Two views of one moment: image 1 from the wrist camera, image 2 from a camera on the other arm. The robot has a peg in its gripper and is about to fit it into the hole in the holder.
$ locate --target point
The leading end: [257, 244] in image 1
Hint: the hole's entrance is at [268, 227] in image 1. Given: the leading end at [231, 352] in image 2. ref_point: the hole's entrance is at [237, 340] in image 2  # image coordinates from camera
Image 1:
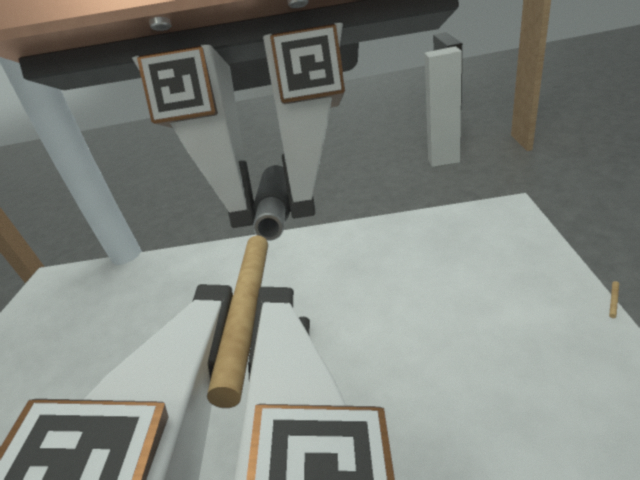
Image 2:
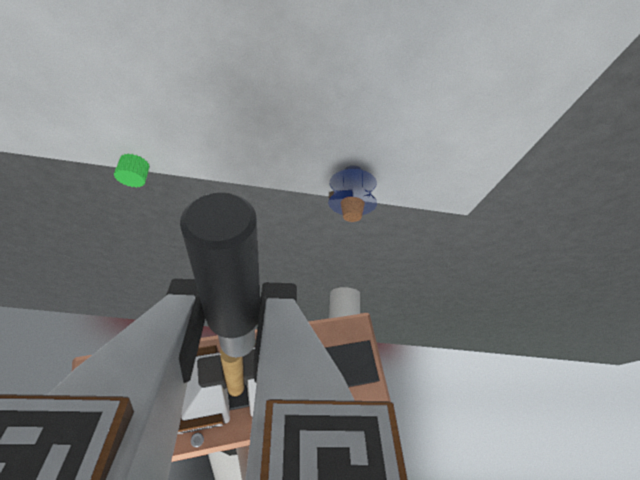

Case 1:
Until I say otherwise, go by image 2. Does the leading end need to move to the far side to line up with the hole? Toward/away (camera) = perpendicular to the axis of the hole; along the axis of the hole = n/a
No

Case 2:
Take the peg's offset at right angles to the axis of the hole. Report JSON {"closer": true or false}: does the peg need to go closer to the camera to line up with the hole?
{"closer": true}

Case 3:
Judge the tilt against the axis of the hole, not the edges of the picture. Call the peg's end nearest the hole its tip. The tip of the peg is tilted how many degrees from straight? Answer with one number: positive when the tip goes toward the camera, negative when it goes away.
+7°

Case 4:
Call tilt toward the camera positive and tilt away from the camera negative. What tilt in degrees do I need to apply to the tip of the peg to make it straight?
-7°
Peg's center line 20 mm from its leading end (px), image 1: [246, 296]
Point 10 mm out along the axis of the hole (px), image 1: [265, 243]
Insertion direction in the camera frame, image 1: [-0.05, -0.41, 0.91]
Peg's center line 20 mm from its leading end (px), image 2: [233, 370]
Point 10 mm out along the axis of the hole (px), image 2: [240, 357]
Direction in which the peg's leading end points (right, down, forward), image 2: [0.15, -0.52, -0.84]
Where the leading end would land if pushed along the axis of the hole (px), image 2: [228, 337]
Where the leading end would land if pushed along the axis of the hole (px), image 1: [260, 231]
